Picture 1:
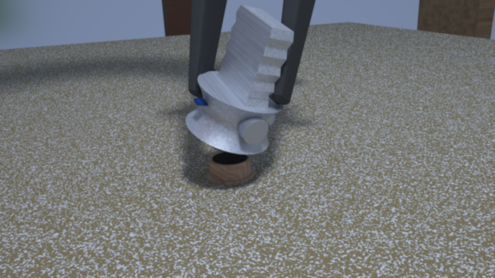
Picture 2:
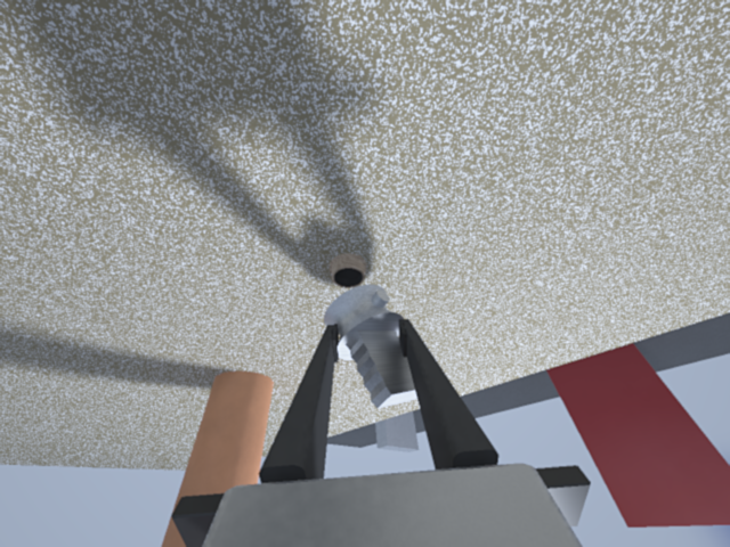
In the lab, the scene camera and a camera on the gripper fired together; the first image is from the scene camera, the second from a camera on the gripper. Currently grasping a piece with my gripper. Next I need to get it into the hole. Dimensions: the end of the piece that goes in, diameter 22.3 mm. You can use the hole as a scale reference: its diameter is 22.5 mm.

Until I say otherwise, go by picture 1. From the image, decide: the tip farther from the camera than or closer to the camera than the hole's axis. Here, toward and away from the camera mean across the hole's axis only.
Closer
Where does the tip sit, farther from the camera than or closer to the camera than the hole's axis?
Closer
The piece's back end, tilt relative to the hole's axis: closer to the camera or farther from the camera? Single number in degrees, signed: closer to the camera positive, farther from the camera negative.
9.3
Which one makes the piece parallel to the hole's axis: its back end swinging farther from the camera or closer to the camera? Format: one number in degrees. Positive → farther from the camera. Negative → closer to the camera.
9.3
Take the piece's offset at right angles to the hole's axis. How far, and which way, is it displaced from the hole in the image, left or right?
3.4 mm left
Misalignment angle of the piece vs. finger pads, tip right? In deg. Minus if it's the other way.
-21.8
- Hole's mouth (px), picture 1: (229, 157)
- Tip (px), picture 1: (223, 143)
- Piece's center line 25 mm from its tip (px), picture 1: (236, 106)
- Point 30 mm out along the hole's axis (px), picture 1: (227, 111)
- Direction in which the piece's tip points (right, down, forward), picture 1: [-0.31, 0.84, 0.43]
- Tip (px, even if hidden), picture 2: (351, 300)
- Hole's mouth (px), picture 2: (348, 277)
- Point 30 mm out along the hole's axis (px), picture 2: (349, 310)
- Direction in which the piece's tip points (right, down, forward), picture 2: [-0.43, -0.66, 0.62]
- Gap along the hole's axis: 13.9 mm
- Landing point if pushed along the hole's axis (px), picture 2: (351, 286)
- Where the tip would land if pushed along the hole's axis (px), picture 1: (224, 164)
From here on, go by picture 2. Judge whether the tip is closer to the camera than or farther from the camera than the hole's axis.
Farther
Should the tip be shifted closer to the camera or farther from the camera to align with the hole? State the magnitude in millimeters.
10.9 mm closer
